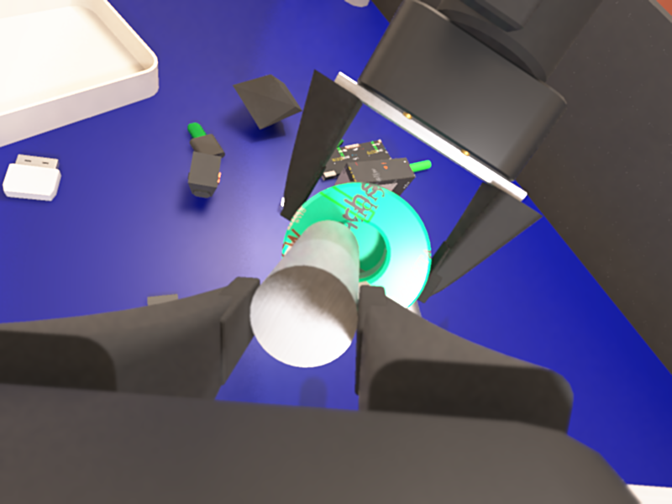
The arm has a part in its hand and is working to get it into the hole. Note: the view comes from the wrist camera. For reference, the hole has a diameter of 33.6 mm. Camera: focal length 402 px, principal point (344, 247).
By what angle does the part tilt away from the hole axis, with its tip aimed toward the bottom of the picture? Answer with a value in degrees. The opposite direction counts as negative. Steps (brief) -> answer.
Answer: Tip at (328, 251)
50 mm back along its center line: (317, 279)
If it were straight, that would be at (317, 277)
The difference has a component of 2.6 px toward the bottom of the picture
At about 2.55 px/mm, that's 2.6 / 2.55 = 1.0 mm
Its rear end leans asin(1.0 / 50) = 1° that way, so its tip points toward the top of the picture
=> -1

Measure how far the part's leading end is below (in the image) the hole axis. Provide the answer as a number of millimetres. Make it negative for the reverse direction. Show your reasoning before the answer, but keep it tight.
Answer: Tip at (328, 251), hole at (355, 253)
Gap along the axis ≈ 12.6 mm
Pushed straight in, it lands at (330, 246)
Its miss has a component of 6.6 px toward the top of the picture
Scale that way ≈ 1.84 px/mm
Offset = 6.6 / 1.84 = 3.6 mm
=> -3.6

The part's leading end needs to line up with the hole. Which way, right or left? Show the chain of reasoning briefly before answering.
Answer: Tip at (328, 251), hole at (355, 253)
Gap along the axis ≈ 12.6 mm
Pushed straight in, it lands at (330, 246)
Its miss has a component of 25.5 px left
Scale that way ≈ 1.88 px/mm
Offset = 25.5 / 1.88 = 13.6 mm
=> right
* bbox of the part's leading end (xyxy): [297, 220, 359, 280]
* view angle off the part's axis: 13 deg
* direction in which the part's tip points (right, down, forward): [0.04, -0.21, 0.98]
